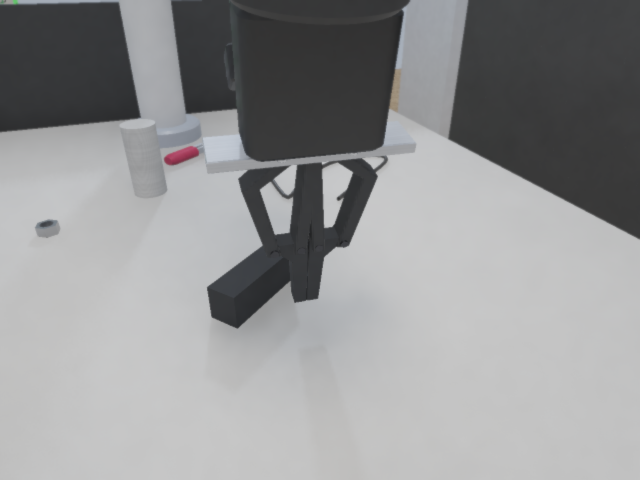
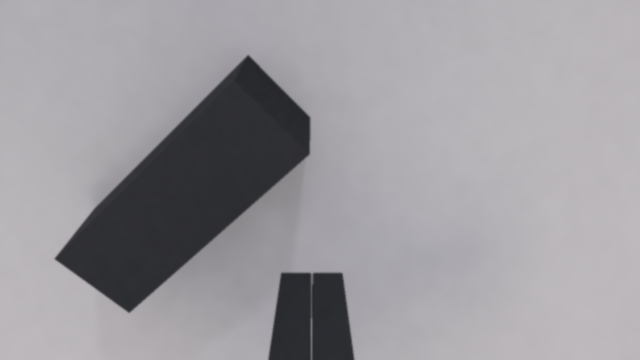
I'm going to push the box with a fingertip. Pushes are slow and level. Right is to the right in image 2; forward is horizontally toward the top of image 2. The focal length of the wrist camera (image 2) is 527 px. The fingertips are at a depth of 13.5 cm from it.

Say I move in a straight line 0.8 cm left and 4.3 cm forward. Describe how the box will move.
It slides, and turns counterclockwise by about 25° (seen from above).
